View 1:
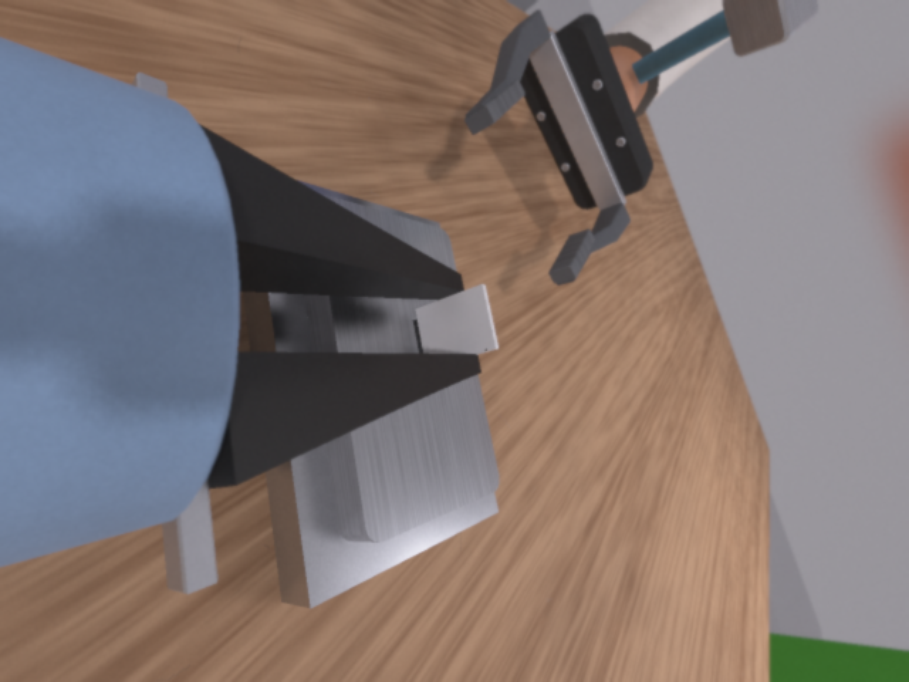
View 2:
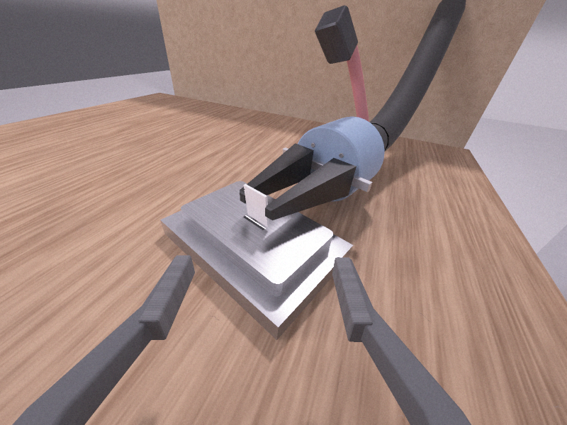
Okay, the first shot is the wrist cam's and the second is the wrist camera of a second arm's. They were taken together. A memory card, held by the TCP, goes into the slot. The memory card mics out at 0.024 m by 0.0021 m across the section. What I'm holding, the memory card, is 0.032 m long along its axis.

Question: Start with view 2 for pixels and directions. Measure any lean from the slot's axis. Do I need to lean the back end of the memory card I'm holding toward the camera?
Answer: No.
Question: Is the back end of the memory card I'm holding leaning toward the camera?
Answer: Yes.
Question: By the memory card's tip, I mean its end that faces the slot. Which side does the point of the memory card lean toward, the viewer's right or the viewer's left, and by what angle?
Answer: The viewer's right, 5°
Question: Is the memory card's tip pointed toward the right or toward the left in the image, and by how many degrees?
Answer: Toward the right, 5°
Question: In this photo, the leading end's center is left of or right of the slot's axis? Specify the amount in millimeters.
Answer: 3.7 mm right
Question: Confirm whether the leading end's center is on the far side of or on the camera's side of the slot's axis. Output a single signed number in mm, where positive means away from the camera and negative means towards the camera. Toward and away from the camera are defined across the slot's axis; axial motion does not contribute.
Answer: -1.2
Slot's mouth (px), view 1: (421, 348)
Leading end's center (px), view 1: (422, 338)
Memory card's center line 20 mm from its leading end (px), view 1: (463, 324)
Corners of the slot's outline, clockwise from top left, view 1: (413, 319), (417, 319), (428, 378), (424, 378)
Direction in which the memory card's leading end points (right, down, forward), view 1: [-0.81, 0.25, 0.54]
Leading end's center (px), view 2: (258, 220)
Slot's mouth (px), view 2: (253, 222)
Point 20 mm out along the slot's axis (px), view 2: (253, 203)
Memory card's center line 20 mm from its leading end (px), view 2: (256, 202)
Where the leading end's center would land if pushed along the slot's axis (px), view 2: (258, 223)
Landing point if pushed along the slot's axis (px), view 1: (416, 340)
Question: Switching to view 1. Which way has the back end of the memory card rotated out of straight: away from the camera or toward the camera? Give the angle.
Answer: Away from the camera, 6°
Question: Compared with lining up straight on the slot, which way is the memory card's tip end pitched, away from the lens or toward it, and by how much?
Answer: Toward the lens, 6°
